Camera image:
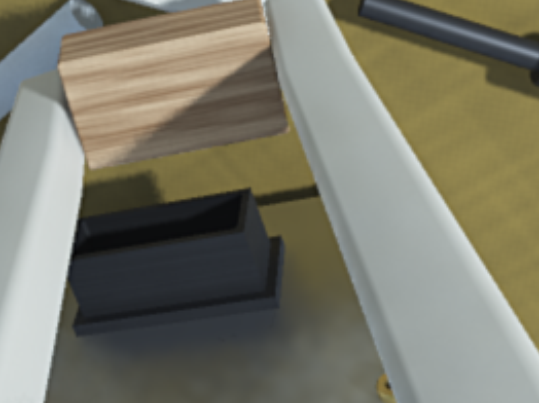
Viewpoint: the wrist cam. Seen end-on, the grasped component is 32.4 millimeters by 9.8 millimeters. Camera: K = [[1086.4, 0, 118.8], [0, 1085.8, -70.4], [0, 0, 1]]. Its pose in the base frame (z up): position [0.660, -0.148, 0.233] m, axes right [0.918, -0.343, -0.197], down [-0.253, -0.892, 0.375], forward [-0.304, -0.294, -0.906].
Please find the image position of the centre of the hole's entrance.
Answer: (155, 224)
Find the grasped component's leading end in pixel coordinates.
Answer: (187, 136)
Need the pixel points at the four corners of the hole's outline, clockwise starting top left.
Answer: (81, 221), (242, 192), (237, 228), (68, 256)
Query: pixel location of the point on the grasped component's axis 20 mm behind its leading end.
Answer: (159, 30)
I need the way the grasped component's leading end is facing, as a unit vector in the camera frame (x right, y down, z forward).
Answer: [0.24, 0.89, 0.38]
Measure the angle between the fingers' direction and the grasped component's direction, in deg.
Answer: 91.9°
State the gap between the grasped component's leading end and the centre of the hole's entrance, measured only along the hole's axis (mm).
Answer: 27.4 mm
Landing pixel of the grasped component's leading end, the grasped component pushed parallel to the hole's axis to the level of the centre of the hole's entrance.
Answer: (238, 272)
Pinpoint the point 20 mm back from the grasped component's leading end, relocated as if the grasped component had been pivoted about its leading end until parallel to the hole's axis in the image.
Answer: (147, 28)
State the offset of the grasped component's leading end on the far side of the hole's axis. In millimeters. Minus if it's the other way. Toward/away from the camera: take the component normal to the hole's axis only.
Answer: -22.9
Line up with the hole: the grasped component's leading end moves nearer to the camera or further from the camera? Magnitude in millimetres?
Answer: further, 22.9 mm
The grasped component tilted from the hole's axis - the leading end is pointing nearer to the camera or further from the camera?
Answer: further
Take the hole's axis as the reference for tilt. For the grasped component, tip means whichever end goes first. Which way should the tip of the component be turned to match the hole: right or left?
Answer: Right
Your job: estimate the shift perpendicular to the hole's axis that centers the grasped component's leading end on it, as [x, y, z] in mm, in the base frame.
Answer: [-18.2, 0.2, -17.5]
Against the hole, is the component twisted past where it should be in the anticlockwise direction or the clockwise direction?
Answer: anticlockwise
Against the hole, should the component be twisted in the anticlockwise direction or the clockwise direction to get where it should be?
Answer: clockwise
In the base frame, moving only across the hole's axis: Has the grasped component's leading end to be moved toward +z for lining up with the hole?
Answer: no
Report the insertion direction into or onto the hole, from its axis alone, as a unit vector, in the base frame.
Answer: [-0.01, -1.00, 0.00]
